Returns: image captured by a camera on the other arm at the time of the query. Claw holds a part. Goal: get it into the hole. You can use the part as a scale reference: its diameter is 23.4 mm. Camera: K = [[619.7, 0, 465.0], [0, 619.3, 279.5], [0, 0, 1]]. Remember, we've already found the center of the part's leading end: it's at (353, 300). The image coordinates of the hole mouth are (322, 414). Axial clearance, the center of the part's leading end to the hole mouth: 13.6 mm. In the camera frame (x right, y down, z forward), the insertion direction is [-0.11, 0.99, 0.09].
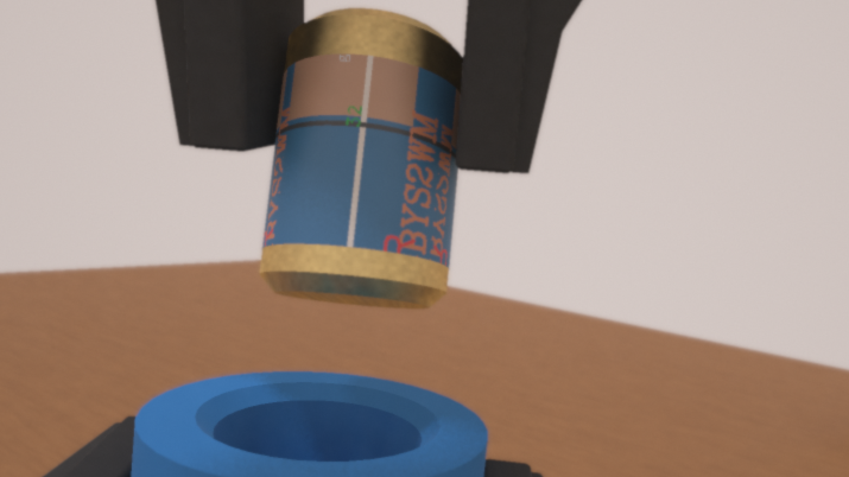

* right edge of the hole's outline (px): (422, 420)
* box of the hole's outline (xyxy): [214, 386, 422, 453]
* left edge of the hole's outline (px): (216, 409)
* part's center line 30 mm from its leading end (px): (377, 74)
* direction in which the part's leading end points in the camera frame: [-0.09, 0.99, -0.11]
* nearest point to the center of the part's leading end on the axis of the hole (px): (333, 303)
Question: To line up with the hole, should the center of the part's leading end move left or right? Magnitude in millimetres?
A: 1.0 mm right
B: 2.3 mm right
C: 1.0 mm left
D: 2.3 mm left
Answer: D
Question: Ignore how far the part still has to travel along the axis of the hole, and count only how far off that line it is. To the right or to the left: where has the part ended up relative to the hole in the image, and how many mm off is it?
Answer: To the right, 2.3 mm
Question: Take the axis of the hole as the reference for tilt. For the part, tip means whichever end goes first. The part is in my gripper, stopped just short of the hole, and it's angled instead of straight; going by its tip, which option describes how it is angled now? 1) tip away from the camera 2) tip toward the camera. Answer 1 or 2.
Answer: 2
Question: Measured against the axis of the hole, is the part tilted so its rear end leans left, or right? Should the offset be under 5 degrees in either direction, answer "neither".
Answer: neither
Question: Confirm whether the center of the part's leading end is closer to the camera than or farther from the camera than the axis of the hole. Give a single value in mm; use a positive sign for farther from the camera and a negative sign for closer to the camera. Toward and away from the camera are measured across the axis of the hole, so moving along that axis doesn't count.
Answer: 4.2
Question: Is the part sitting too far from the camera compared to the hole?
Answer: Yes
